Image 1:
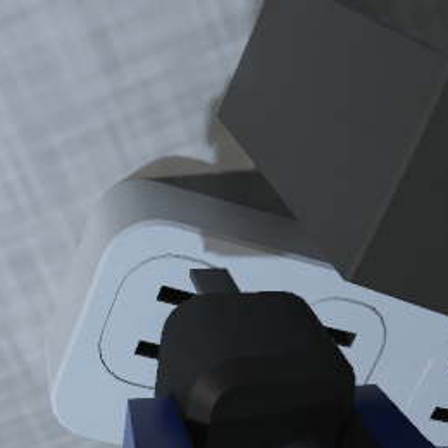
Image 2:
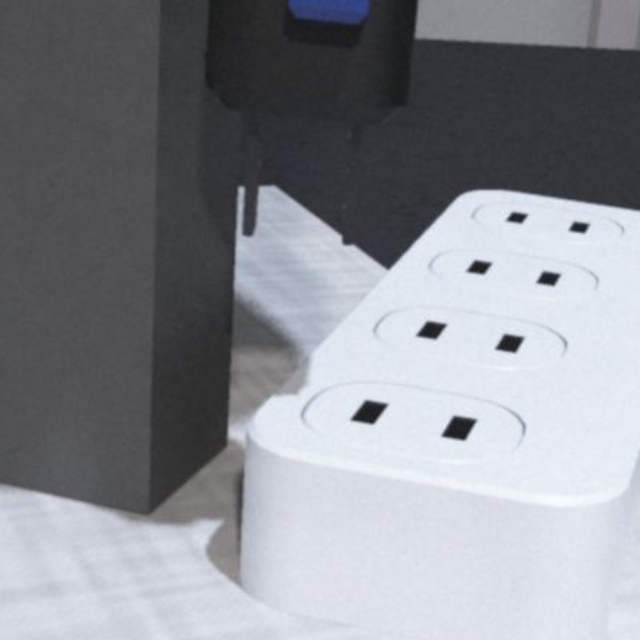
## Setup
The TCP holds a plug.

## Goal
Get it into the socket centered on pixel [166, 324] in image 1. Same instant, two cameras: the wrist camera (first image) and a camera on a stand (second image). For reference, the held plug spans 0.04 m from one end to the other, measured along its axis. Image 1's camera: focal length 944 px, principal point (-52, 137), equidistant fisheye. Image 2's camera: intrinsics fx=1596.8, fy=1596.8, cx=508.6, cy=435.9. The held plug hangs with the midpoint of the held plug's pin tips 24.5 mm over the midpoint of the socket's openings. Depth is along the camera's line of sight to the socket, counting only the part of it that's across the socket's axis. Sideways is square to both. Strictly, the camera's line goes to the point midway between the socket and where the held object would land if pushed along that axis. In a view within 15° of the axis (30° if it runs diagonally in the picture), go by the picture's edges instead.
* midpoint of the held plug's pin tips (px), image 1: (203, 305)
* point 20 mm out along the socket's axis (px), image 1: (184, 377)
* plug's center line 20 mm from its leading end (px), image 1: (234, 367)
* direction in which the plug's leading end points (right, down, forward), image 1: [0.00, -0.31, 0.95]
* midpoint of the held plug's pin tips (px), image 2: (298, 236)
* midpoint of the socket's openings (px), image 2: (414, 419)
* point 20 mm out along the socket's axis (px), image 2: (427, 280)
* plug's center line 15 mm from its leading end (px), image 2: (306, 120)
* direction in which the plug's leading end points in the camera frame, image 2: [-0.12, 0.93, 0.35]
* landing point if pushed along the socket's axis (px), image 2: (288, 409)
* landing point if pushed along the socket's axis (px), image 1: (177, 246)
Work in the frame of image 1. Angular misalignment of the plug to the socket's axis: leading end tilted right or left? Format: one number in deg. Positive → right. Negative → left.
-2
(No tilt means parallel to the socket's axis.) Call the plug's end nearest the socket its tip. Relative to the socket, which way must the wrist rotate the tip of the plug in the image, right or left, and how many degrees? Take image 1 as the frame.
Right, 2 degrees
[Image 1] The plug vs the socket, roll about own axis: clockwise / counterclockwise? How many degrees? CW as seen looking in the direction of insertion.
15° counterclockwise
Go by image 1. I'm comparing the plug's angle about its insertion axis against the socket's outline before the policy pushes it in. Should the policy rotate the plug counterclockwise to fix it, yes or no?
No.
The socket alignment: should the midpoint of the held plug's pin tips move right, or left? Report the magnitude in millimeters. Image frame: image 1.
7.5 mm left
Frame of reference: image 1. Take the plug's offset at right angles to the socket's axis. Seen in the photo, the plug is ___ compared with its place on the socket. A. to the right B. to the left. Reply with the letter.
A
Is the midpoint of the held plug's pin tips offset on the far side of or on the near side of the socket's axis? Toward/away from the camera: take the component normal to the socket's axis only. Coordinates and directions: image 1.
near side
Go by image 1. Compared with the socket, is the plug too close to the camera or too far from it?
Too close
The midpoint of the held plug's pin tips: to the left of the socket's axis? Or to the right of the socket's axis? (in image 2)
left
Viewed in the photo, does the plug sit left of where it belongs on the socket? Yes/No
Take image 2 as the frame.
Yes
